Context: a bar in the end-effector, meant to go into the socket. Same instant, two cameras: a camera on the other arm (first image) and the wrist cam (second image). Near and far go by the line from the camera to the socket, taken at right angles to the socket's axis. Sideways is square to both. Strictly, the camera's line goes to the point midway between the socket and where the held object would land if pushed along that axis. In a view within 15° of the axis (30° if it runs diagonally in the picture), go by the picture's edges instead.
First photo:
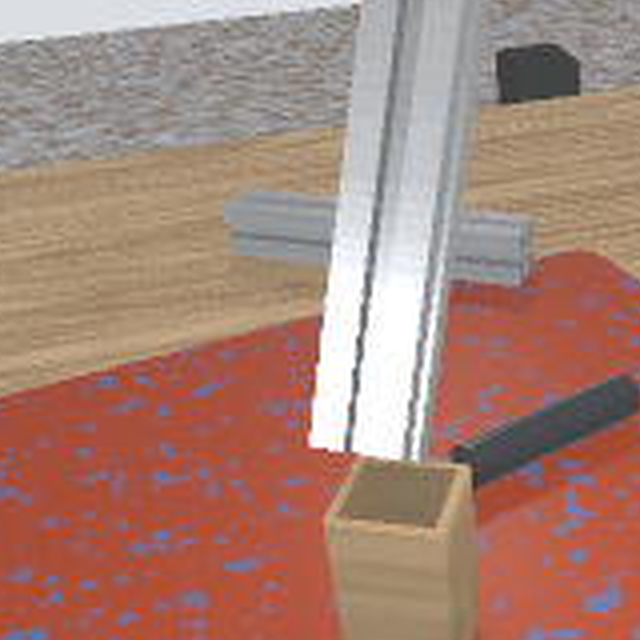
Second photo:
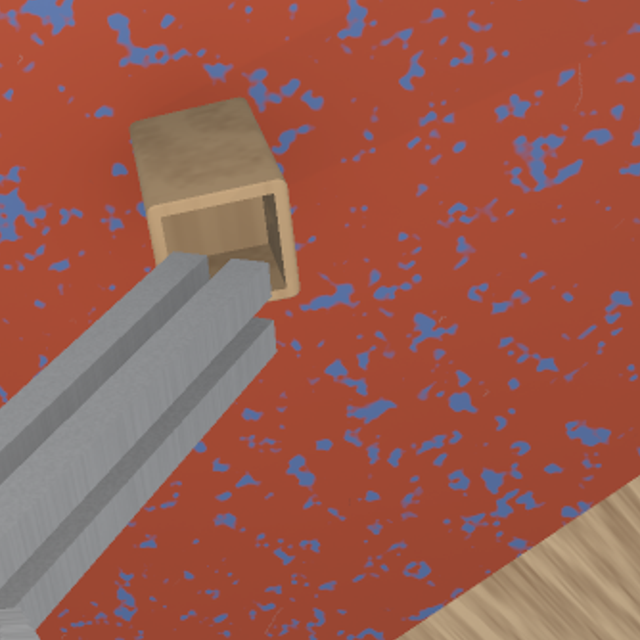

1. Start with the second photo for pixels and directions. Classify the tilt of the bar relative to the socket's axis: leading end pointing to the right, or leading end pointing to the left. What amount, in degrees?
34° right

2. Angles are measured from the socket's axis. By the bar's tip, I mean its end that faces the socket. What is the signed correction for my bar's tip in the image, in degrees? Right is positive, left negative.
-34°

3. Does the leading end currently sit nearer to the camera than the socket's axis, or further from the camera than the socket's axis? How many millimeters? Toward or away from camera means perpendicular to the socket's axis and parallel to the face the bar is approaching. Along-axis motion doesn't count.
6.1 mm further

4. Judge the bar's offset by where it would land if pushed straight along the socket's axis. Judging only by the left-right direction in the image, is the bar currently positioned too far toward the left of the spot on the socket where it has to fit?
Yes

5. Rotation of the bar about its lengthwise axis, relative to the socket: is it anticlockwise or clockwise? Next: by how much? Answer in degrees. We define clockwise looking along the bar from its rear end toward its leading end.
2° clockwise
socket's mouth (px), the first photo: (398, 492)
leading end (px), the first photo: (369, 454)
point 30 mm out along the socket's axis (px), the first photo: (385, 369)
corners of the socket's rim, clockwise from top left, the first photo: (365, 460), (458, 469), (434, 528), (335, 517)
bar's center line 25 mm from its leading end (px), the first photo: (384, 335)
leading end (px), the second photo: (224, 301)
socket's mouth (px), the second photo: (224, 253)
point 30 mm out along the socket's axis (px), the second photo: (249, 331)
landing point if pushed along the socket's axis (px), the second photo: (218, 281)
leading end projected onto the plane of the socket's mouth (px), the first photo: (373, 484)

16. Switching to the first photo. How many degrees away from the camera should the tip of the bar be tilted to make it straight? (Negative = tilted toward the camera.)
32°

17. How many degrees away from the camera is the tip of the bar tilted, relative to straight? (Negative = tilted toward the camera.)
-32°
